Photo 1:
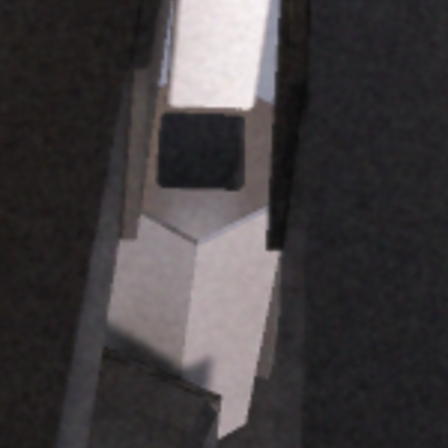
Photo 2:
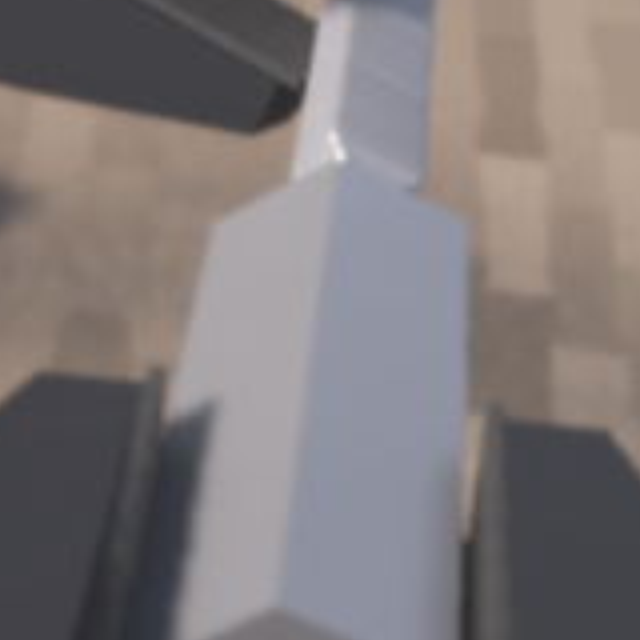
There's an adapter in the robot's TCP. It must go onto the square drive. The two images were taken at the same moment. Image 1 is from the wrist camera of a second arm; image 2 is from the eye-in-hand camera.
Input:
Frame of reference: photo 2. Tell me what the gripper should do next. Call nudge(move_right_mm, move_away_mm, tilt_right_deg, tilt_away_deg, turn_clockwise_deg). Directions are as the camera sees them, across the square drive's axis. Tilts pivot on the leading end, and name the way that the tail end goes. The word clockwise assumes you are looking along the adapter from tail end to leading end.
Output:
nudge(0.0, 0.0, 0, 0, 0)
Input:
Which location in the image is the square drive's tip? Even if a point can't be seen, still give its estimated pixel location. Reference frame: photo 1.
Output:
[210, 80]
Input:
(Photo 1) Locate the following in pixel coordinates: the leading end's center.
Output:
[201, 150]
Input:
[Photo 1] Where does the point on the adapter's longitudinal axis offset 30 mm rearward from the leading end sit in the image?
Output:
[178, 333]
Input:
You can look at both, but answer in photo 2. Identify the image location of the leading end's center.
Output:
[343, 284]
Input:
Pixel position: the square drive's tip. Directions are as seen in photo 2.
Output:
[353, 206]
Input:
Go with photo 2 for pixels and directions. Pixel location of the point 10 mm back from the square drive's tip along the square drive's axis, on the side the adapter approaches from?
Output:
[343, 288]
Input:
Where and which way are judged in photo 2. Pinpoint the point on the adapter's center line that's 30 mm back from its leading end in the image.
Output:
[302, 620]
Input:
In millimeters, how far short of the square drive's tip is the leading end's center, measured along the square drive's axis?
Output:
9.5 mm
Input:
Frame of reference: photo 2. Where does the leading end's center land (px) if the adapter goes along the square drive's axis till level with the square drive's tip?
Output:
[353, 206]
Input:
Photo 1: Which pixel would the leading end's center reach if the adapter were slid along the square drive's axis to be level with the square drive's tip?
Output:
[210, 80]
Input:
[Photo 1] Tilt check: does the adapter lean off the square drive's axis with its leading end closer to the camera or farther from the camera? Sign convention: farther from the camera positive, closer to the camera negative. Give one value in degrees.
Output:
0.0
